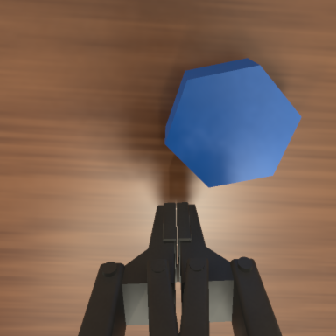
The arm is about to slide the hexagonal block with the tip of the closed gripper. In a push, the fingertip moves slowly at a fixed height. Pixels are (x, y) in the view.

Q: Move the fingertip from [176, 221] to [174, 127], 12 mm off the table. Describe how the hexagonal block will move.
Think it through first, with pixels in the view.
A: In the view, it goes mostly up.
The center of mass is at [228, 122].
The push's line passes left of the center of mass.
Pushing up, left of the center of mass, turns it clockwise.
Answer: It slides, and turns clockwise by about 30° (seen from above).
